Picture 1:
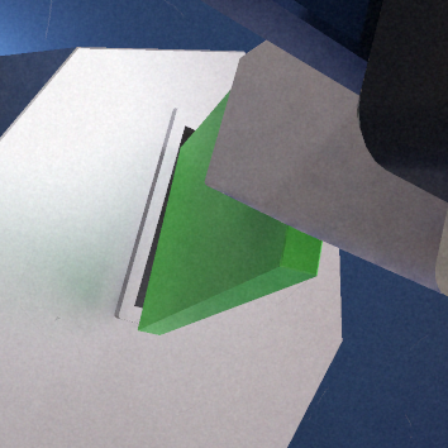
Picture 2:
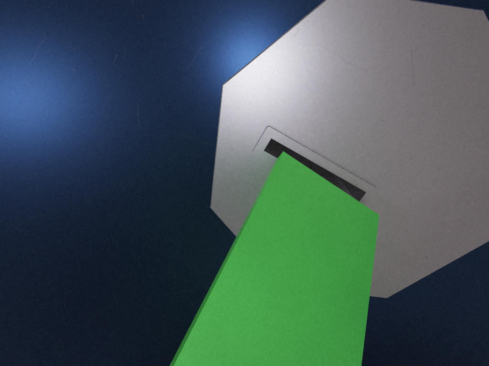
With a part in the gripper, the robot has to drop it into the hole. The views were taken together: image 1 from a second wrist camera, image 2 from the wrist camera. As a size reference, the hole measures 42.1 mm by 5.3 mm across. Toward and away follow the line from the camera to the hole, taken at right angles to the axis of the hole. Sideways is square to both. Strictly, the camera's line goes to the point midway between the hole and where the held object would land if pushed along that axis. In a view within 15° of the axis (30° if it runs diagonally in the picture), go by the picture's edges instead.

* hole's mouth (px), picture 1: [169, 216]
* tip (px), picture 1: [170, 238]
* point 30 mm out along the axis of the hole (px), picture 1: [260, 226]
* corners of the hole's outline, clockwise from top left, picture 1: [185, 125], [201, 133], [152, 310], [134, 306]
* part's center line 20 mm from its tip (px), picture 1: [192, 220]
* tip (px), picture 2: [327, 186]
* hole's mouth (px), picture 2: [316, 171]
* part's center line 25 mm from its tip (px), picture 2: [312, 237]
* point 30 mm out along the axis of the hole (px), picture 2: [335, 205]
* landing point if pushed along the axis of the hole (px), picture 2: [324, 182]
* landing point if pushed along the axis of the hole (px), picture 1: [157, 236]
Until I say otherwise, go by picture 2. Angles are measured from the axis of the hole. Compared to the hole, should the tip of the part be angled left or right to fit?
Left.
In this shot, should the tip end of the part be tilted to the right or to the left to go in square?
It should be tilted to the left.
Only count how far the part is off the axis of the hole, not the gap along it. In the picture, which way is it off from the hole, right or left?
right
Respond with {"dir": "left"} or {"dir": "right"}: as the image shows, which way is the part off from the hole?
{"dir": "right"}
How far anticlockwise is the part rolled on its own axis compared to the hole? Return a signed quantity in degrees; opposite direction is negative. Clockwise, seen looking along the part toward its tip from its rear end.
-1
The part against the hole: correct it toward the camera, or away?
toward the camera
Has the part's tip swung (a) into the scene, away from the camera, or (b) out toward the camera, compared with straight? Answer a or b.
b
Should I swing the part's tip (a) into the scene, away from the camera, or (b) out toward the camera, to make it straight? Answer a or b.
a
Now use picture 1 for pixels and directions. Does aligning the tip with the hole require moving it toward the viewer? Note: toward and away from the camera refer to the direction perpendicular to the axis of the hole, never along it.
no
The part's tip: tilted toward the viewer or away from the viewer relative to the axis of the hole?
away
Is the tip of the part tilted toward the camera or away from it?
away
